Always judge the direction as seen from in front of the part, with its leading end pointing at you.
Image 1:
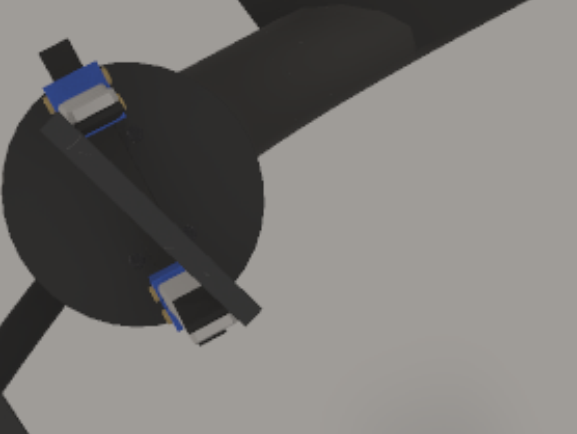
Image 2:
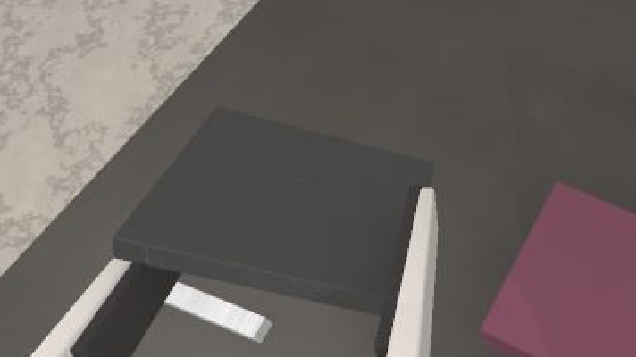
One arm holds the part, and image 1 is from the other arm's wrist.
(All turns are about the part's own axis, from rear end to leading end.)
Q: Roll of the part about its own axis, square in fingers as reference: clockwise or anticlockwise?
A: Anticlockwise
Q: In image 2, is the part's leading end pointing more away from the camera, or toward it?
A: Away
